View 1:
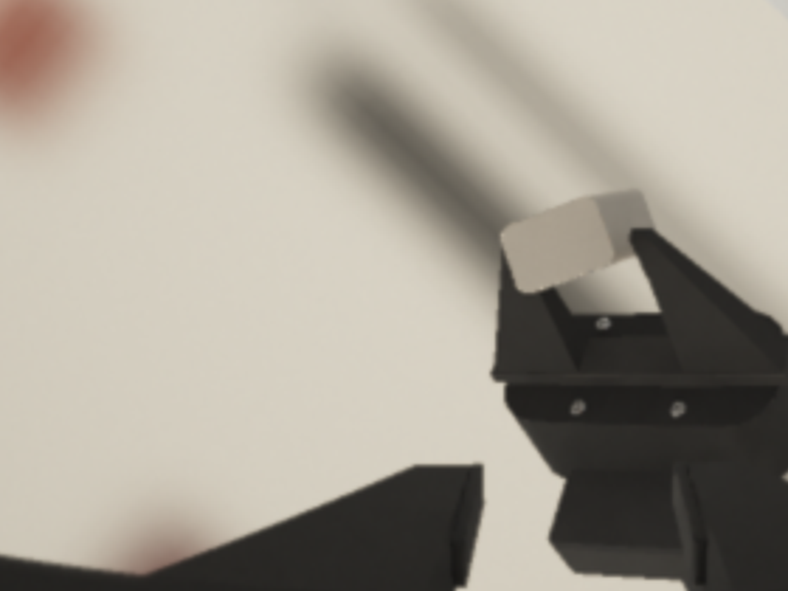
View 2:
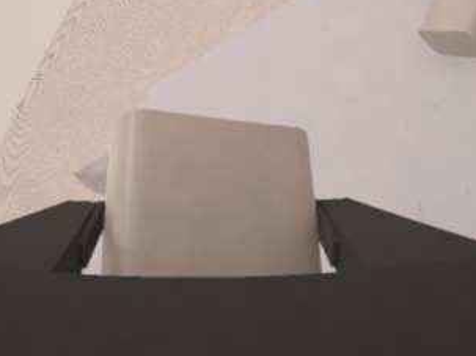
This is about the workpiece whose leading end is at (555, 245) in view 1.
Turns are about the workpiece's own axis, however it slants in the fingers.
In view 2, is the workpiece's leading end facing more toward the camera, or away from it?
Away
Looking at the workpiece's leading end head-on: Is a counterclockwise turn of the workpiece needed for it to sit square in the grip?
No
